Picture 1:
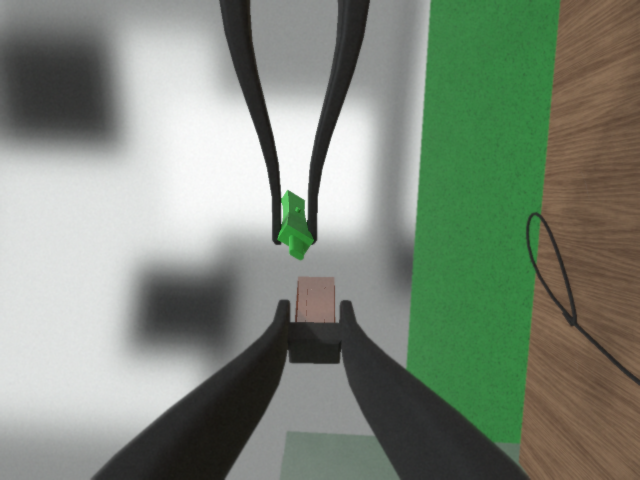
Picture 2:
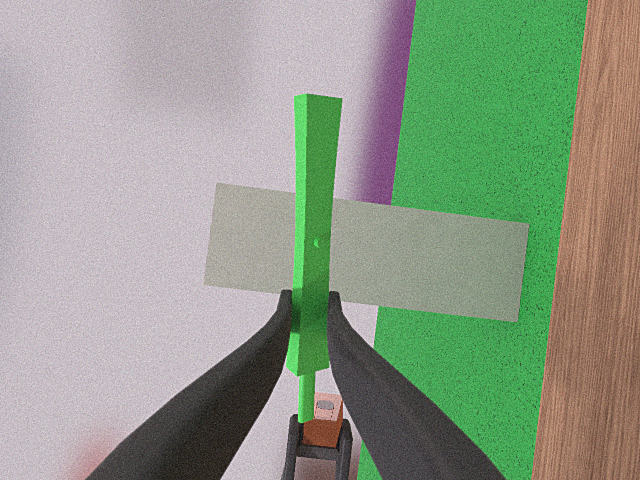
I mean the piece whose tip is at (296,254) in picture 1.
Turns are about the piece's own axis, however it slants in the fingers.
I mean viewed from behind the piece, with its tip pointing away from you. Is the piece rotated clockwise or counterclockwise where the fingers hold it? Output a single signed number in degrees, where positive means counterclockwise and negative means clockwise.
32
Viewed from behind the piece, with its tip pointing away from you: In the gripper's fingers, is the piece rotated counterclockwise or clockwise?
Counterclockwise
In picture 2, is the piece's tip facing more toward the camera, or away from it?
Away
